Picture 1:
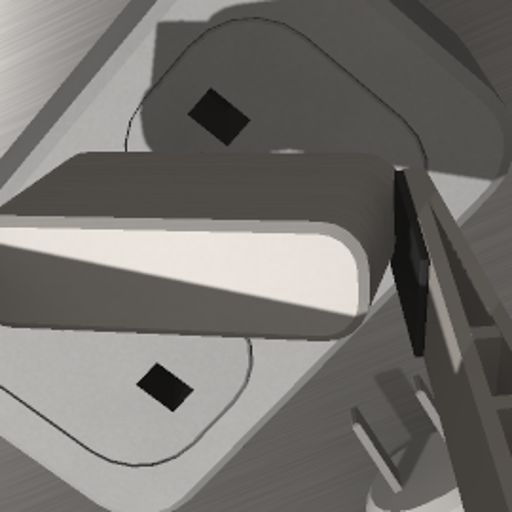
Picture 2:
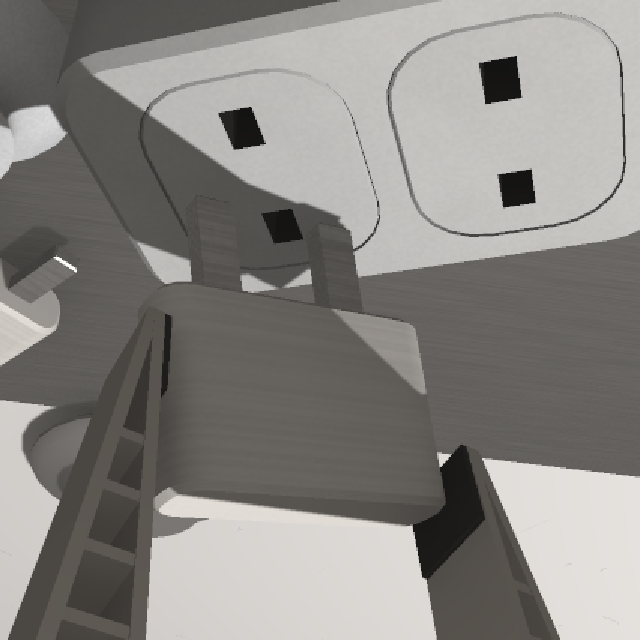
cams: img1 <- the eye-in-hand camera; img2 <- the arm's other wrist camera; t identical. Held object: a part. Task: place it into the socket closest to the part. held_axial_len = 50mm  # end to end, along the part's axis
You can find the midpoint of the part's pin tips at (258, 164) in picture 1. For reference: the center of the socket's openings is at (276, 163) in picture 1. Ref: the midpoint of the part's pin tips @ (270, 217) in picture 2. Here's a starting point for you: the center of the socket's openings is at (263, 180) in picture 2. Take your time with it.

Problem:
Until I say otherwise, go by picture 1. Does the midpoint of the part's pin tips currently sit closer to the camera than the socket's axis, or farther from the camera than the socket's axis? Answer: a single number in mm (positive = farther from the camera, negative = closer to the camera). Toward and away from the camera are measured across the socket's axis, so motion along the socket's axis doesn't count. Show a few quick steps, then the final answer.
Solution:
Picture 1: tip at (258, 164), socket at (276, 163)
Picture 2: tip at (270, 217), socket at (263, 180)
Let g be the gap along the axis, d the offset away from picture 1's camera, and s the offset to the right in picture 1
s ≈ -2.6 mm
In picture 1 it looks -0.1 mm out along the axis: 0.33 g + 0.94 d + 0.02 s = -0.1
In picture 2 it looks 5.7 mm out along the axis: 0.7 g - 0.65 d - 0.29 s = 5.7
Solving: g = 5.3 mm, d = -1.9 mm
Answer: -1.9

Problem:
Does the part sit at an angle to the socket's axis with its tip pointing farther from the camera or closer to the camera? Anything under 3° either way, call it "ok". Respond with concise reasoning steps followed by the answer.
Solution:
Tip at (258, 164)
30 mm back along its center line: (203, 227)
If it were straight, that would be at (263, 246)
The difference has a component of 21.1 px closer to the camera
At about 7.62 px/mm, that's 21.1 / 7.62 = 2.8 mm
Its tail end leans asin(2.8 / 30) = 5° that way, so its tip points farther from the camera
Answer: farther

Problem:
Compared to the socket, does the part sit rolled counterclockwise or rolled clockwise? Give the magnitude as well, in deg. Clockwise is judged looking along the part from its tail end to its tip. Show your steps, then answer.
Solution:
Across its tip, its midline runs from (163, 164) to (358, 165)
Matched to the socket, that would run from (185, 97) to (332, 232)
So it's rolled about 44° counterclockwise
Answer: counterclockwise, 44°

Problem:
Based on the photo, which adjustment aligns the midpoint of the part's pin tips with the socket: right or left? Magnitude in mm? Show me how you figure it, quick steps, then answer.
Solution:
Tip at (258, 164), socket at (276, 163)
Gap along the axis ≈ 5.3 mm
Pushed straight in, it lands at (258, 152)
Its miss has a component of 17.6 px left
Scale that way ≈ 6.87 px/mm
Offset = 17.6 / 6.87 = 2.6 mm
Answer: right, 2.6 mm
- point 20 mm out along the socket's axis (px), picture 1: (281, 213)
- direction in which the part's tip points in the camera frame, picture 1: [0.27, -0.30, 0.91]
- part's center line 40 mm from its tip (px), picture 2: (299, 449)
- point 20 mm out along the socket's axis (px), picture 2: (255, 274)
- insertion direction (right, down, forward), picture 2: [0.04, -0.83, 0.55]
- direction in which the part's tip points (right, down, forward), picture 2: [-0.12, -0.92, 0.37]
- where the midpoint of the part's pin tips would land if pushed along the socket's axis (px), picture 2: (272, 193)

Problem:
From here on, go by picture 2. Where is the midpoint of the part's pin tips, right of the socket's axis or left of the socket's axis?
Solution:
right

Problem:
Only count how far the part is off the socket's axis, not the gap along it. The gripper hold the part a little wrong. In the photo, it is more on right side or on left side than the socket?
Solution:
Right side
